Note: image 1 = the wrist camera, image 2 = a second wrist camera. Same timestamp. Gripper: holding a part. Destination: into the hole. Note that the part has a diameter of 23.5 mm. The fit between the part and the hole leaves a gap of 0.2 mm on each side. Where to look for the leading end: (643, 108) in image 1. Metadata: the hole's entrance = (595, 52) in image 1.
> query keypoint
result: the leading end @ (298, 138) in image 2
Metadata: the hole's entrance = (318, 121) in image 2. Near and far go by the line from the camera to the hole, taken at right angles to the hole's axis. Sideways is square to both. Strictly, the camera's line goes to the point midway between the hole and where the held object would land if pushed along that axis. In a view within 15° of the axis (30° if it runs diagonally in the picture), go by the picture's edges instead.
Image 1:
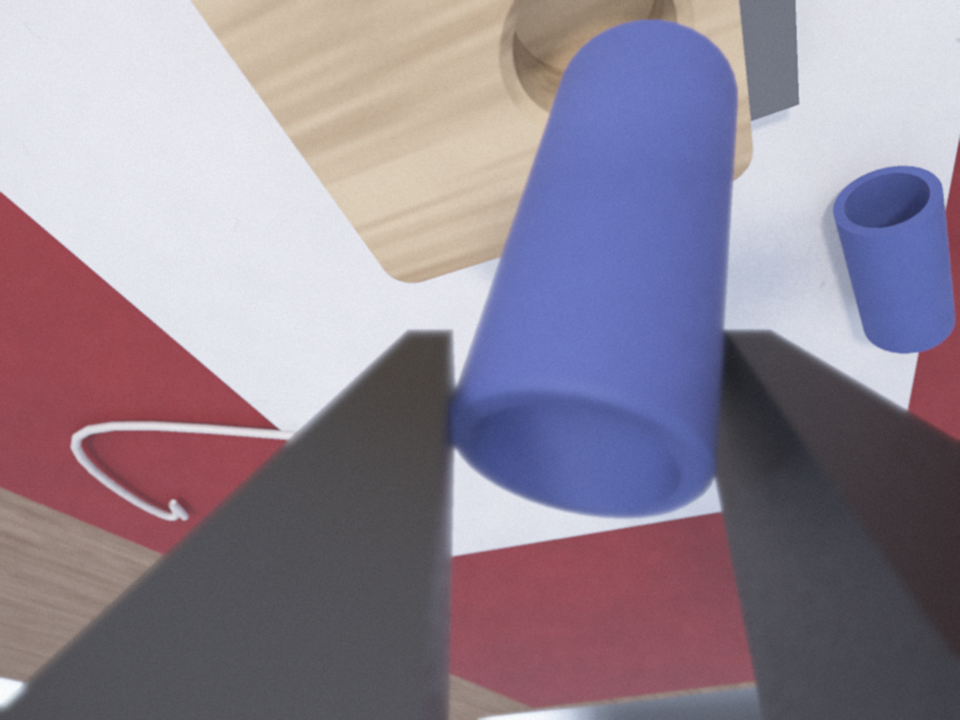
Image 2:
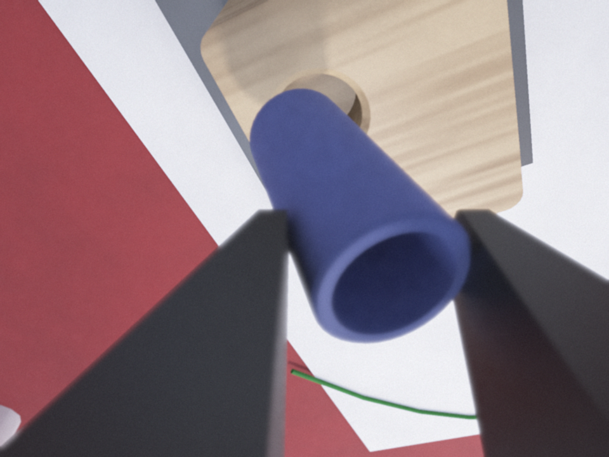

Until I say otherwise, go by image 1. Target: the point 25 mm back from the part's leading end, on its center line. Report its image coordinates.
(617, 237)
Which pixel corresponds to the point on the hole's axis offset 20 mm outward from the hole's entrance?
(614, 126)
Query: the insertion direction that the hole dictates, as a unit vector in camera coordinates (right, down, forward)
[0.00, -0.77, 0.64]
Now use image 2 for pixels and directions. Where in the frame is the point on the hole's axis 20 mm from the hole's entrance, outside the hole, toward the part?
(320, 159)
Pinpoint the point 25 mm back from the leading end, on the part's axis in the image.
(330, 187)
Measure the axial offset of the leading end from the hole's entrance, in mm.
12.7
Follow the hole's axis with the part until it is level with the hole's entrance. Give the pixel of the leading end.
(298, 115)
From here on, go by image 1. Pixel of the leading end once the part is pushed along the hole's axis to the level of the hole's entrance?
(629, 63)
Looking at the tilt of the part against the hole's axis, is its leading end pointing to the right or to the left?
right
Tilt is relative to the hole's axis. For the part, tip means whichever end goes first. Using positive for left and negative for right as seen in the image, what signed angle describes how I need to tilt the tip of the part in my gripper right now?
16°
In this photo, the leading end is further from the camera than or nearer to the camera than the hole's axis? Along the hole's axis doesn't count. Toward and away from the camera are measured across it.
further
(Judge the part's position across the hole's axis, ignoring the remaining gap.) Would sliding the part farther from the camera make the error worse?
Yes
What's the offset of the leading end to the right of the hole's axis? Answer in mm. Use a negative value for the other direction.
4.1
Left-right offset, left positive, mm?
-4.1 mm
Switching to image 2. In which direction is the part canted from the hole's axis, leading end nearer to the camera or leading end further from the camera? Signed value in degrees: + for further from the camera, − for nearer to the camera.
5
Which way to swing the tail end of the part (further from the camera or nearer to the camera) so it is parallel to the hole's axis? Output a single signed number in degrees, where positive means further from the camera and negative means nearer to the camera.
5
